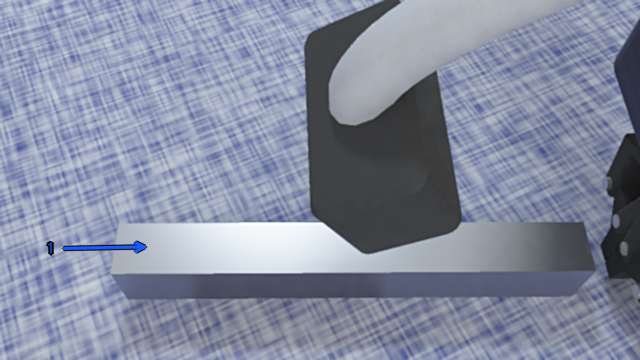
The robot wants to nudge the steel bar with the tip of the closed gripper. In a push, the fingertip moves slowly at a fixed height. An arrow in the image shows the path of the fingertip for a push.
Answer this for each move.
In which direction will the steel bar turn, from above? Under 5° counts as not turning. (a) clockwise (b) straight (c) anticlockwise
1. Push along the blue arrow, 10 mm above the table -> b
